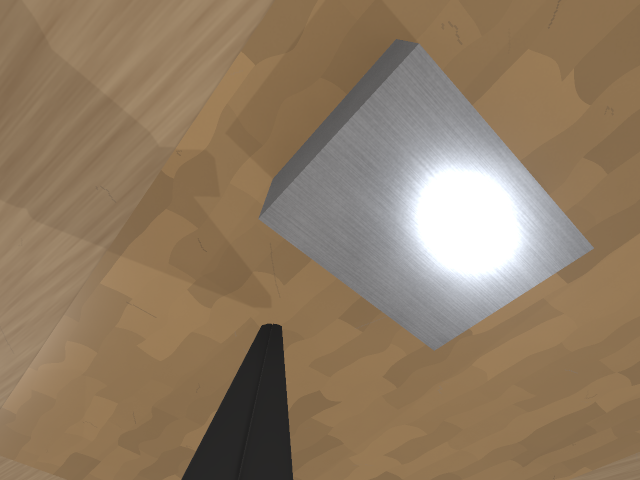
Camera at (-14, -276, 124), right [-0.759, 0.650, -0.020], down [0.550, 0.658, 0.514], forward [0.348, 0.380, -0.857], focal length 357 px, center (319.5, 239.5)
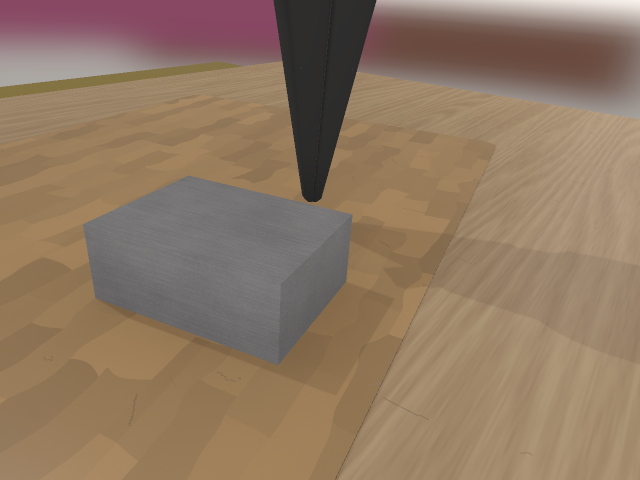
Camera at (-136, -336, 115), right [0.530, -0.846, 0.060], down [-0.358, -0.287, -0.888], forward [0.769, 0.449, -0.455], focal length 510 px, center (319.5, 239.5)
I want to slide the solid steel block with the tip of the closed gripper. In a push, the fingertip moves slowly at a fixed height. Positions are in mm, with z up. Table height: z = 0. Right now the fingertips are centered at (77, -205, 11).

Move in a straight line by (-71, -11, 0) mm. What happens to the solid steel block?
It slides along with almost no turn.

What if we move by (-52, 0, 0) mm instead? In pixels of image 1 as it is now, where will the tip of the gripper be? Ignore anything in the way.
(369, 265)
